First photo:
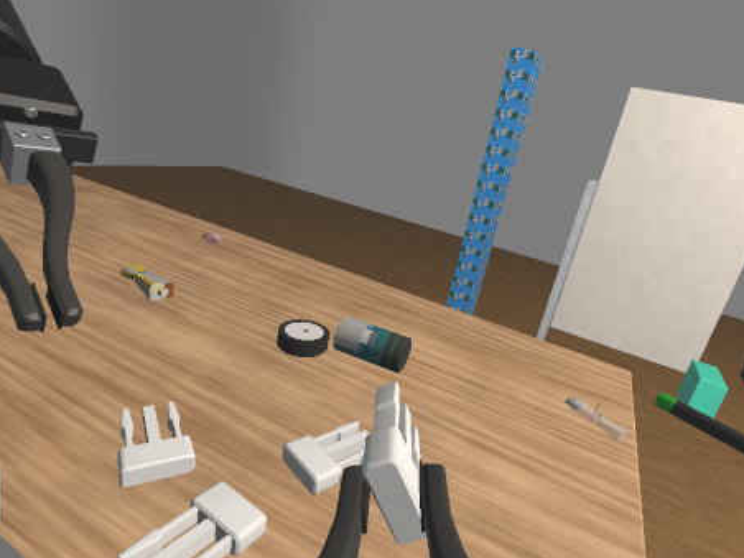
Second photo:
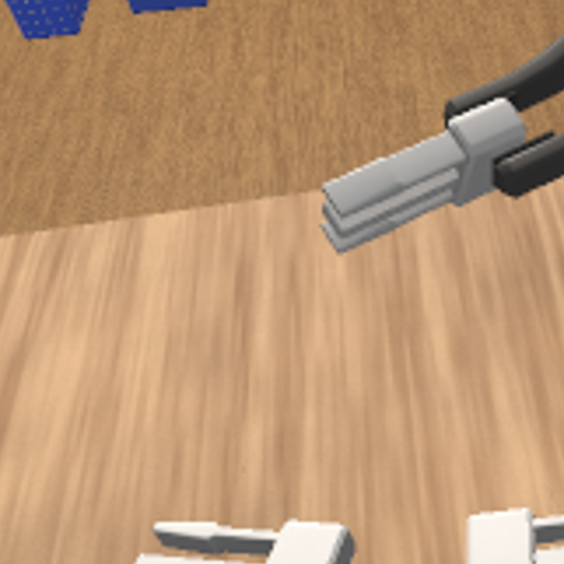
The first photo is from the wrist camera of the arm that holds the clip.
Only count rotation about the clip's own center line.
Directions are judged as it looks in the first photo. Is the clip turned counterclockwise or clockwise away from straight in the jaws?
counterclockwise
